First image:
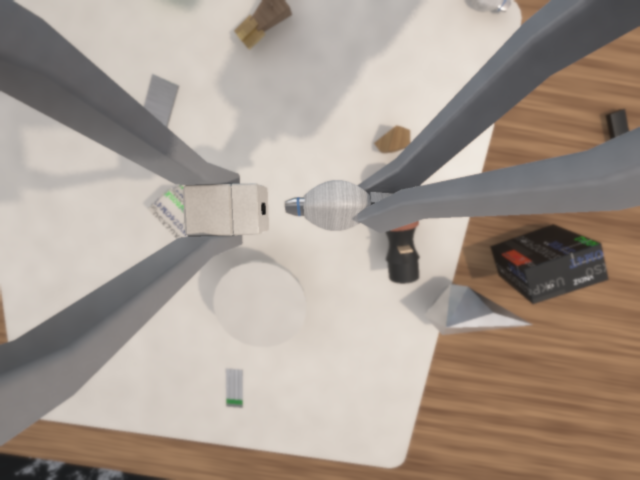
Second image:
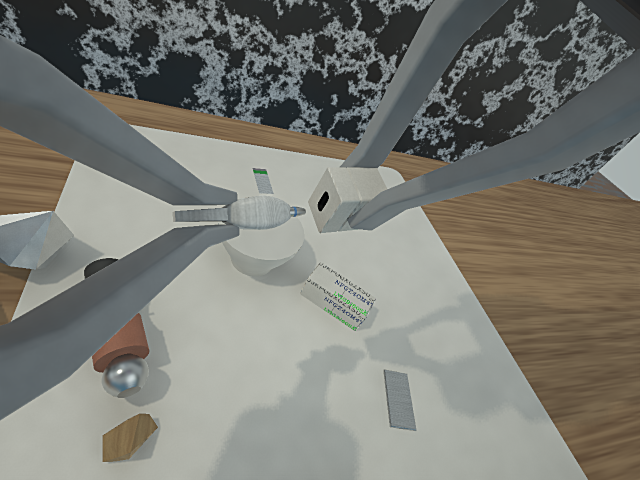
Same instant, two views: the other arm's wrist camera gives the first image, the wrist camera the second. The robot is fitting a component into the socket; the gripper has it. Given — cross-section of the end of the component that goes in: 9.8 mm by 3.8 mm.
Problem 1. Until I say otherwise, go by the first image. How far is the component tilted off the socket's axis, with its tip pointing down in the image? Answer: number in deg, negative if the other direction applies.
-1.2
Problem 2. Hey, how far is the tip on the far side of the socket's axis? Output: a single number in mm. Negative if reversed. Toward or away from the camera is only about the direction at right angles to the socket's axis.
6
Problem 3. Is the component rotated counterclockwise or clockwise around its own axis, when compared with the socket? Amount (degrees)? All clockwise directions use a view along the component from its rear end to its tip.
31.9° clockwise
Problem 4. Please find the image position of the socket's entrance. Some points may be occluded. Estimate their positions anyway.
[263, 208]
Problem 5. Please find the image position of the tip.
[285, 207]
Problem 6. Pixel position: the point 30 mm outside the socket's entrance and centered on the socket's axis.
[349, 206]
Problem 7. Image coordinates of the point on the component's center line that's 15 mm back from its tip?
[326, 206]
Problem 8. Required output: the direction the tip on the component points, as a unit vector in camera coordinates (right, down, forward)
[-1.00, 0.01, 0.00]
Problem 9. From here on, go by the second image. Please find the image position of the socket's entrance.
[323, 201]
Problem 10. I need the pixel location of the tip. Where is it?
[302, 211]
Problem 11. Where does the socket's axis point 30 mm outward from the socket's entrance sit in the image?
[247, 205]
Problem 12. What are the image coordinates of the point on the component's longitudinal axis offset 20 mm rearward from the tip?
[252, 213]
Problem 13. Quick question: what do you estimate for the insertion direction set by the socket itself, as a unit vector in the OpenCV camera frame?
[0.88, -0.08, 0.47]
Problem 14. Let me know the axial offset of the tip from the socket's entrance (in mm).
7
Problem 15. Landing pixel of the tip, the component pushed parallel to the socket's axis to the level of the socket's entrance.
[318, 210]
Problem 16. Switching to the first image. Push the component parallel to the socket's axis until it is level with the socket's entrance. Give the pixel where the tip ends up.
[266, 207]
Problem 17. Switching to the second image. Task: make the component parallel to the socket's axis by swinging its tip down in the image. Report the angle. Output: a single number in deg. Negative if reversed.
-1.0
